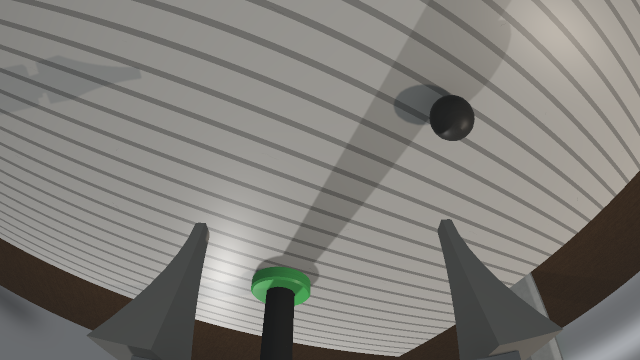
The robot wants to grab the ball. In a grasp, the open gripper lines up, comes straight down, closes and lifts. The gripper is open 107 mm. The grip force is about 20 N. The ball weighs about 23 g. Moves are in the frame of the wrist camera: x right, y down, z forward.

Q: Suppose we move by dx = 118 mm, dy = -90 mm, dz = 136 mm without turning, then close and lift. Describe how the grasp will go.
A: It's held firmly, and lifts cleanly.
